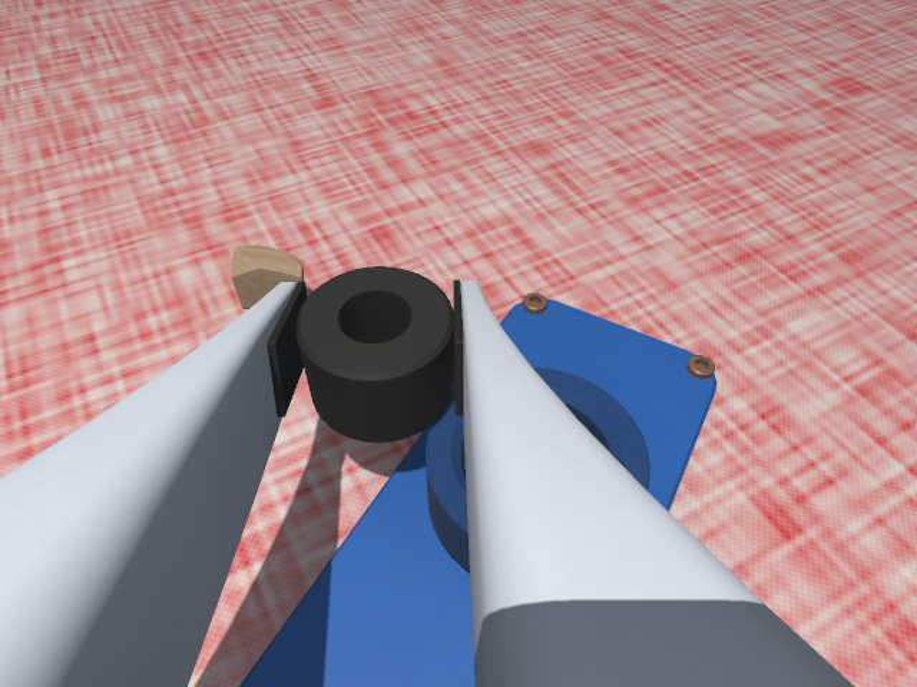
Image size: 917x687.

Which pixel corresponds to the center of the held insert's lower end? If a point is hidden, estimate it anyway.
(383, 383)

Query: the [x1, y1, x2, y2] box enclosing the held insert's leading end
[311, 331, 453, 442]

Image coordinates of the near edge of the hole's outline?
(542, 521)

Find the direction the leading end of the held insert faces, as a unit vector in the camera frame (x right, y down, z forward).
[-0.01, 0.67, 0.74]

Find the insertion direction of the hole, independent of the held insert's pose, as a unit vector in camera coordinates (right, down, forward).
[-0.01, 0.67, 0.74]

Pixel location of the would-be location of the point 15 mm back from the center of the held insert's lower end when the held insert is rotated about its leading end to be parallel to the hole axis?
(377, 335)

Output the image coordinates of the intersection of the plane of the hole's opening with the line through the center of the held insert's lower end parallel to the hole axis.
(383, 387)

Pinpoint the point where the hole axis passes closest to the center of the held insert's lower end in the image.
(537, 446)

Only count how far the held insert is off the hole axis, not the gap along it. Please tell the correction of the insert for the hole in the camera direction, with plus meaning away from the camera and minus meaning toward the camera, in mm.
-15.6 mm

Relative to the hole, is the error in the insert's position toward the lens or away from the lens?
Away from the lens

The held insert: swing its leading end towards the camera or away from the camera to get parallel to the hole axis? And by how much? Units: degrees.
0 deg
